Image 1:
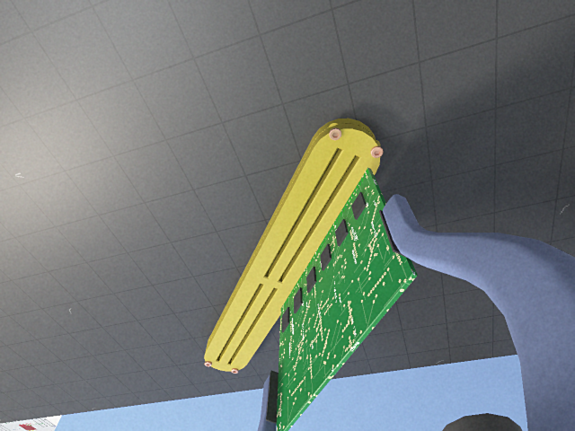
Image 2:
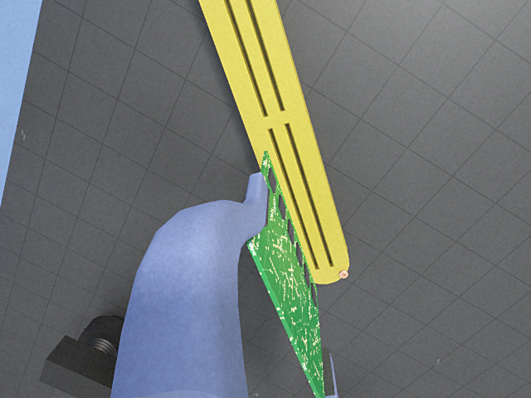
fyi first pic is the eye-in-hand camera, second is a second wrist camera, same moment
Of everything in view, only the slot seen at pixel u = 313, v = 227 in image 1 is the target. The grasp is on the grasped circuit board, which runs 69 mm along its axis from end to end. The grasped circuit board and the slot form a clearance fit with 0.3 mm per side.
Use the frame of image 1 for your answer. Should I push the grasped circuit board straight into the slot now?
Not yet. Swing the grasped circuit board's back end 5.8° to the far side, pivoting on its leading end. Shift the grasped circuit board 2.8 mm left and 2.5 mm to the far side. Then push it straight in.
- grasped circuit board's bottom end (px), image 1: (320, 246)
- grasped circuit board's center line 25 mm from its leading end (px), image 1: (324, 281)
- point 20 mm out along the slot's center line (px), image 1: (314, 254)
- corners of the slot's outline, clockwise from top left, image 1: (353, 159), (358, 160), (283, 281), (279, 279)
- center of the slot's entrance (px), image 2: (295, 206)
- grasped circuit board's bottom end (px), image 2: (293, 227)
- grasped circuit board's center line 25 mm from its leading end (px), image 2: (293, 259)
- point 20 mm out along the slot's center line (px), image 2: (293, 223)
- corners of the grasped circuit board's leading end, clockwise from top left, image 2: (265, 155), (268, 154), (315, 286), (312, 286)
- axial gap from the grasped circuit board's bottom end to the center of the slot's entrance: 17.7 mm
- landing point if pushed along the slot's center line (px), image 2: (295, 212)
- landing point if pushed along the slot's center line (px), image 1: (319, 223)
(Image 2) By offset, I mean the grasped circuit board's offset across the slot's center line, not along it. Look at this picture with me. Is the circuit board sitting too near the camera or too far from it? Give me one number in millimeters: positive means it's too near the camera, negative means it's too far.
-3.7 mm
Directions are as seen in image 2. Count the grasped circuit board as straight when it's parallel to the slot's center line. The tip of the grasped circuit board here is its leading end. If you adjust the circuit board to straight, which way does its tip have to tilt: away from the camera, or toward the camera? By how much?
Away from the camera, 4.9 degrees
